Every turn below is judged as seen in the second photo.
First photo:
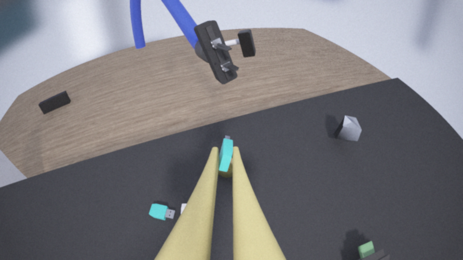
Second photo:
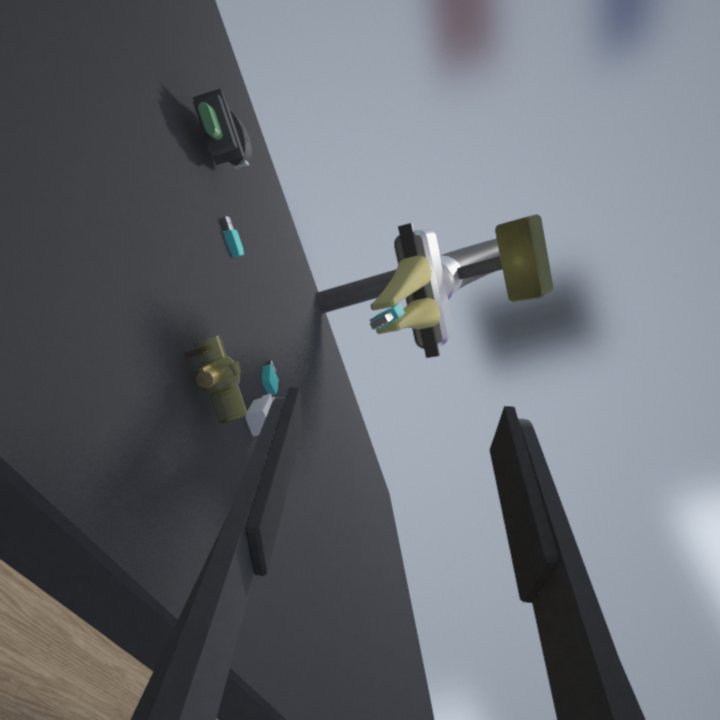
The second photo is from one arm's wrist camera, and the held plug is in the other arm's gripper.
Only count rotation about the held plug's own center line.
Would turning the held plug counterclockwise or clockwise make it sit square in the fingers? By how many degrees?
15° clockwise
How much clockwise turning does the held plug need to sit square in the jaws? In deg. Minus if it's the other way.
15
